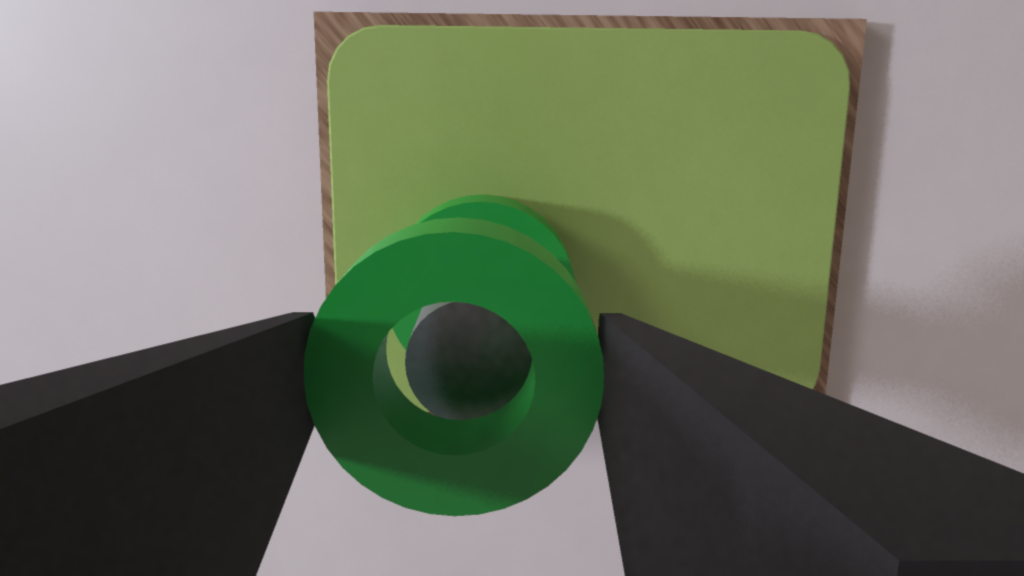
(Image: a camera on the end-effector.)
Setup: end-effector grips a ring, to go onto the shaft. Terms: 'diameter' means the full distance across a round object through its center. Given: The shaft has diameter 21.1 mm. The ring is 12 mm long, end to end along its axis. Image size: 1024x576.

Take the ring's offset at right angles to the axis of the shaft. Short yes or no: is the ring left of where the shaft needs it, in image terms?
Yes
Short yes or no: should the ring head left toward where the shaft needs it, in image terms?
No
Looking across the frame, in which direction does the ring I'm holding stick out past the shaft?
To the left.
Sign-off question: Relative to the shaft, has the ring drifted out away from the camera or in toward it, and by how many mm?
In toward the camera, 4.4 mm
